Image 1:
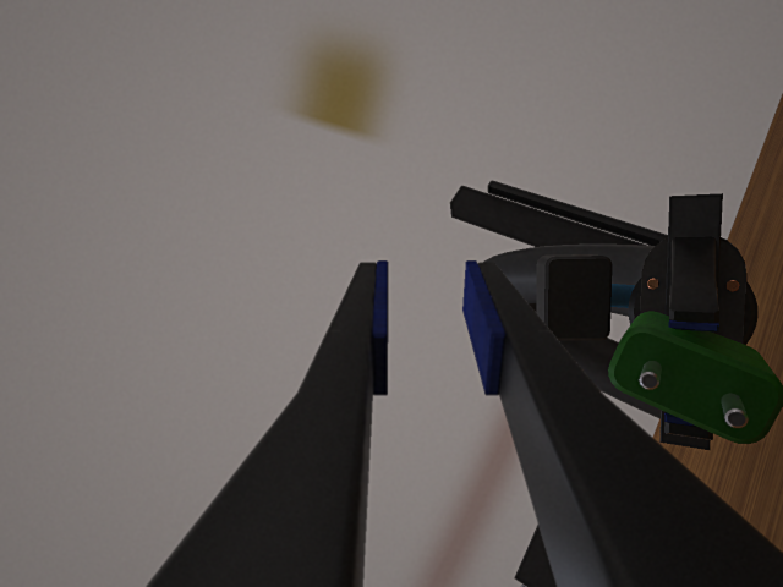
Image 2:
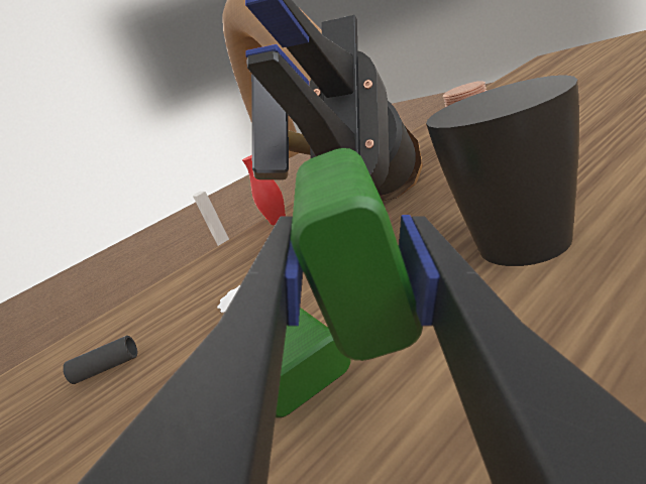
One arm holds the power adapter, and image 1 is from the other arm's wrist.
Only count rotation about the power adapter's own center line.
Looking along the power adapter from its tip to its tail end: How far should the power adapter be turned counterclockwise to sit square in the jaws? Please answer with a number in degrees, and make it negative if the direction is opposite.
20.0

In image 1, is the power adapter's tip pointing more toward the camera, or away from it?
Toward

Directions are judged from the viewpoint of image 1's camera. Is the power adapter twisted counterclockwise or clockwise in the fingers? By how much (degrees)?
20.0 deg clockwise
